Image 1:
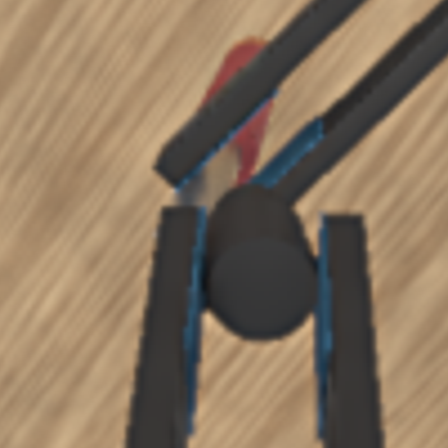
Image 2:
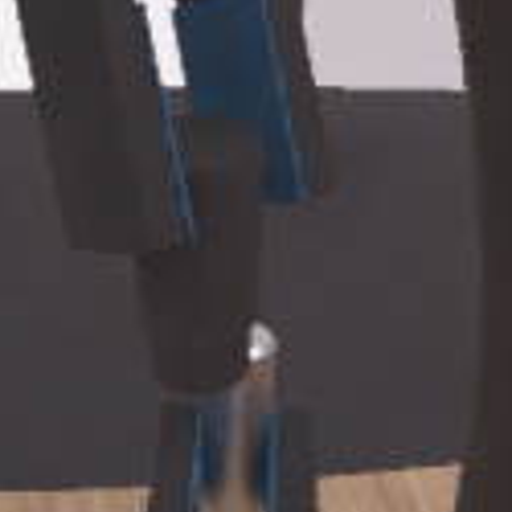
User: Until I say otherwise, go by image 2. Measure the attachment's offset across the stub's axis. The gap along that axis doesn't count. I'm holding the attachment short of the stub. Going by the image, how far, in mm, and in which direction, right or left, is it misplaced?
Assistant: 7 mm, left
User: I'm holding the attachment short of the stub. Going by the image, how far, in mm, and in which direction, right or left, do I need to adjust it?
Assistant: 7 mm, right
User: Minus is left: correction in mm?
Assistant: 7 mm
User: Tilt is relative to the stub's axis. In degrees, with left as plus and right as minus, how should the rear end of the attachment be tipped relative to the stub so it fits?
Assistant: -2°
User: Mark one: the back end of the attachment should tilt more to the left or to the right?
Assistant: right
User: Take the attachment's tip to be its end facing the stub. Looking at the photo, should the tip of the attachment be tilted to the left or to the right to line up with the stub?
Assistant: To the left.
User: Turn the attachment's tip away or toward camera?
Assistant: toward
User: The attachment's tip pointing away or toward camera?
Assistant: away
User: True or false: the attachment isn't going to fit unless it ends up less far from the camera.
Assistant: False
